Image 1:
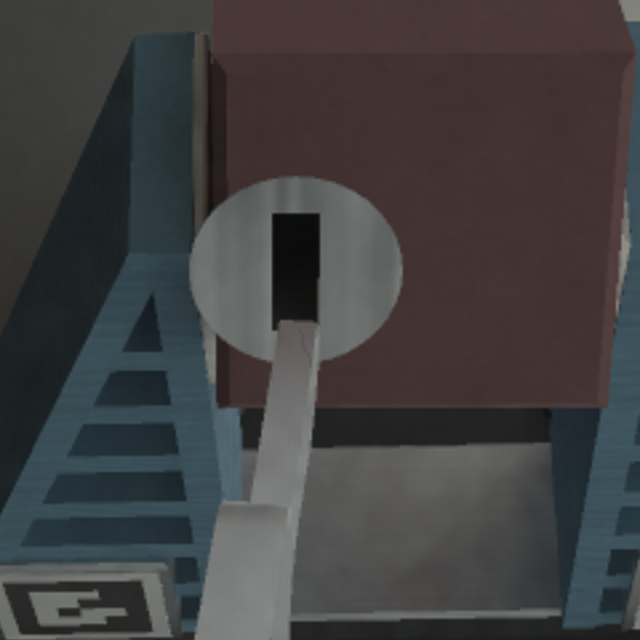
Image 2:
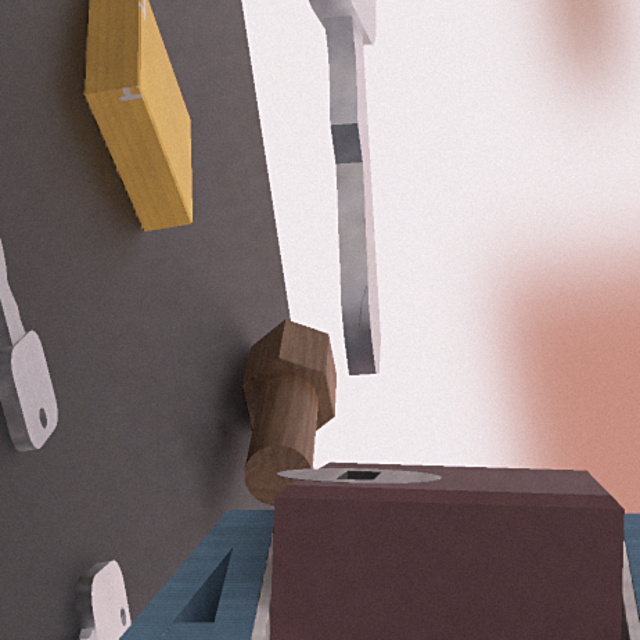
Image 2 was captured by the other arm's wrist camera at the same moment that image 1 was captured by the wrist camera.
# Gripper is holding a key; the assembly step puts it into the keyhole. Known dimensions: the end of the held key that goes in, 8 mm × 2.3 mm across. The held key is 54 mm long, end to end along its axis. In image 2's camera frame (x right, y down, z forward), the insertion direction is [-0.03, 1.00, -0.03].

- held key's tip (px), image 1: (300,350)
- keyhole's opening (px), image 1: (295,272)
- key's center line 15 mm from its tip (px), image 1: (280,488)
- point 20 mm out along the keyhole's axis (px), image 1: (299,436)
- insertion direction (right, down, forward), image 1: [-0.01, -0.50, 0.87]
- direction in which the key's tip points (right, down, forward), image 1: [0.08, -0.52, 0.85]
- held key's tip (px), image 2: (364,374)
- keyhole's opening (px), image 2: (359,475)
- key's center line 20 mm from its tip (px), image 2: (350,138)
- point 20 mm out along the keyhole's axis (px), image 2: (367,241)
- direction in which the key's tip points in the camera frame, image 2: [0.06, 1.00, -0.01]
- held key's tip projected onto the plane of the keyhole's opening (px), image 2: (361,476)
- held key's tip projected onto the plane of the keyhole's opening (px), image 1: (298,284)
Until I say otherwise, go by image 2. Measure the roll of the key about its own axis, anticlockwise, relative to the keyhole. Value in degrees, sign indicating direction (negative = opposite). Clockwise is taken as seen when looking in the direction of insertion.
-1
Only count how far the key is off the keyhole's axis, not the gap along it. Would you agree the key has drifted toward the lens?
Yes
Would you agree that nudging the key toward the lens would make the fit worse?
Yes
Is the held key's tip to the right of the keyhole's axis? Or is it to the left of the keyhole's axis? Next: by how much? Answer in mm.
right, 0.1 mm
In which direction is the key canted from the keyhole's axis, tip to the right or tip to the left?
right
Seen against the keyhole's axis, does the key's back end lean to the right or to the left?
left
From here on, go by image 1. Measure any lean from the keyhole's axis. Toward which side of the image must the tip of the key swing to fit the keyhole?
Left
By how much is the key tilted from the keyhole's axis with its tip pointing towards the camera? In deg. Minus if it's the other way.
+1
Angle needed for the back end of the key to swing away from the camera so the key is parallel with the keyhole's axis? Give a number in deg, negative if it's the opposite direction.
-1
